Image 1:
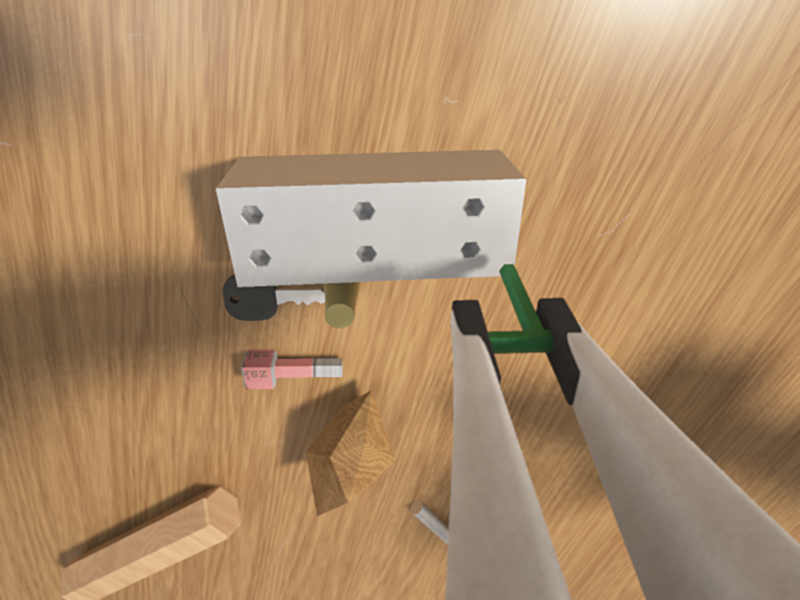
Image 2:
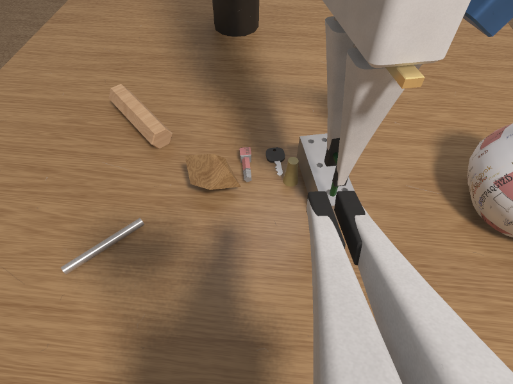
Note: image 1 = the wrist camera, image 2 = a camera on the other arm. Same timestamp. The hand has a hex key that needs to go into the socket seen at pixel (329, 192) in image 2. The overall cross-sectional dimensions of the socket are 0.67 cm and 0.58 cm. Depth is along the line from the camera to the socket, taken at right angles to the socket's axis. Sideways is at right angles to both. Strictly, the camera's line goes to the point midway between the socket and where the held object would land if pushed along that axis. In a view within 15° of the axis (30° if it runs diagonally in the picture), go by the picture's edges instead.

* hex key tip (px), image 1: [507, 270]
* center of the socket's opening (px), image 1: [470, 250]
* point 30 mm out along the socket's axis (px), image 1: [490, 298]
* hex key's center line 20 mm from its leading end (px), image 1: [522, 304]
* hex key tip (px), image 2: [332, 194]
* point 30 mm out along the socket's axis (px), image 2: [335, 171]
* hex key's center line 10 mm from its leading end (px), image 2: [334, 187]
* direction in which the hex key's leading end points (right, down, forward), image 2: [0.00, 0.64, 0.77]
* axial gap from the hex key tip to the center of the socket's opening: 10 mm
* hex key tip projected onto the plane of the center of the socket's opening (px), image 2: [330, 201]
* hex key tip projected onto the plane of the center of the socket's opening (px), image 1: [499, 255]
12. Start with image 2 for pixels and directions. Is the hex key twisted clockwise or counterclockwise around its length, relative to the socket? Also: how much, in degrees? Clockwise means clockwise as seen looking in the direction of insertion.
0°
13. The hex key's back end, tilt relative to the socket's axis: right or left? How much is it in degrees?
left, 1°
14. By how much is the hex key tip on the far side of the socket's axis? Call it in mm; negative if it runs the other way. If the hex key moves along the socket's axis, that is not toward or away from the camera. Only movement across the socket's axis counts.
-10
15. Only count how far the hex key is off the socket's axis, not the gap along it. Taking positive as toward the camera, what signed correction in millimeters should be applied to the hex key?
-10 mm
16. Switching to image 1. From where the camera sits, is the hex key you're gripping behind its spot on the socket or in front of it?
Behind
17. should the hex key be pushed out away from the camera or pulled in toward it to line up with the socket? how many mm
pulled in toward the camera, 7 mm
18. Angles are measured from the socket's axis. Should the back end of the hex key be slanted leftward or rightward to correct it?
It should be slanted rightward.
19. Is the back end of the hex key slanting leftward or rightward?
It slants leftward.
